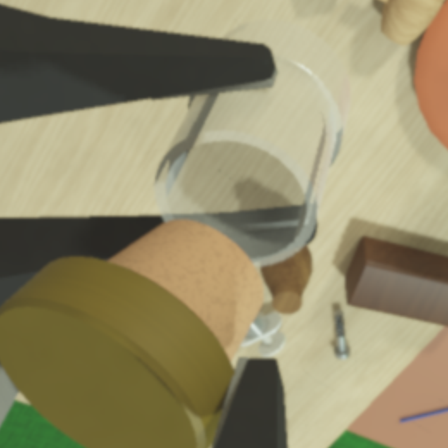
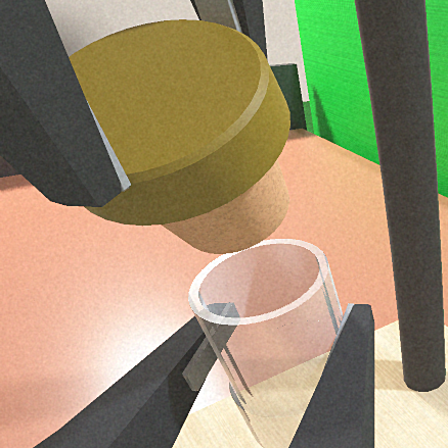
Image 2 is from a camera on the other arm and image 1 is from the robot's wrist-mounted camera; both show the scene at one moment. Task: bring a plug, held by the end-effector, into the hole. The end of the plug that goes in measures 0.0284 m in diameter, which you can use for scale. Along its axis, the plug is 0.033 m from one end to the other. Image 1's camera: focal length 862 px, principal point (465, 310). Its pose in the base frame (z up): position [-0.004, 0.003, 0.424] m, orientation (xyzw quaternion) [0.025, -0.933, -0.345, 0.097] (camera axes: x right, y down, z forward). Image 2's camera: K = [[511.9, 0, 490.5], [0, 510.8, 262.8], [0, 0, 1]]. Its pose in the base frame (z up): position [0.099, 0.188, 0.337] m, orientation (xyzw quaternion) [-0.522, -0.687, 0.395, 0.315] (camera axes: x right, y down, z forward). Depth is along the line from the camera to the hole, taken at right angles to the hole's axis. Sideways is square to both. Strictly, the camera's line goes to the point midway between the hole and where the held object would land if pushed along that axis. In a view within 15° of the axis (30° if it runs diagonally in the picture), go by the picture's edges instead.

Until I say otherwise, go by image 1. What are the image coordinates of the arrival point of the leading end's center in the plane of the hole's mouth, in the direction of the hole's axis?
(231, 209)
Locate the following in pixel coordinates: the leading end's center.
(207, 271)
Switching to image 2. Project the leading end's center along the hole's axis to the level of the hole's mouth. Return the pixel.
(263, 281)
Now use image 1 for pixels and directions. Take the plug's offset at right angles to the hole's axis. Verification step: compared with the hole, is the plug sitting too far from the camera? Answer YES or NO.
YES
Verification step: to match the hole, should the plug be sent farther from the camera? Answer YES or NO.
NO
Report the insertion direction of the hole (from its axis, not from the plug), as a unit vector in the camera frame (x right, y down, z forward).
[0.00, -0.64, 0.77]
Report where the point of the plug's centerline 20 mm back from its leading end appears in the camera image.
(143, 342)
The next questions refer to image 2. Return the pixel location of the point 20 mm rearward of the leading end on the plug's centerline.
(187, 145)
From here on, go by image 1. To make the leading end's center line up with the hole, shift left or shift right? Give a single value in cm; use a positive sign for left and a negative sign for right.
-0.05
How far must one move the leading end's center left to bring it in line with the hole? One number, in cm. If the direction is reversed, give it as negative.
-0.05
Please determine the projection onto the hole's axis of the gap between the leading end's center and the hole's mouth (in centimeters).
2.14
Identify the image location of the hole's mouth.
(236, 202)
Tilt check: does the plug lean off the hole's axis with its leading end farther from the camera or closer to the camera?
closer
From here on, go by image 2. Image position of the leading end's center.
(235, 208)
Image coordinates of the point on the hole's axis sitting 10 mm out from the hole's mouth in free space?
(247, 245)
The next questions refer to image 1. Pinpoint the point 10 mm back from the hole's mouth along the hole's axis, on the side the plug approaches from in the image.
(226, 230)
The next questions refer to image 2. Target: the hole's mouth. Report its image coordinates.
(260, 277)
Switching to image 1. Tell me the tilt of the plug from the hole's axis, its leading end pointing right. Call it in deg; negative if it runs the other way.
17
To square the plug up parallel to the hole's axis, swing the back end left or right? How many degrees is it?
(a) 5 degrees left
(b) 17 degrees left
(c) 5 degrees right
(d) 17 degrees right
d
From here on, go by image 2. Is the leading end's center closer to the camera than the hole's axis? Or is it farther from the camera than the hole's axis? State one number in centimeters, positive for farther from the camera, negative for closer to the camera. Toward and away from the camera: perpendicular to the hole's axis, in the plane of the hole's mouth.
-0.20
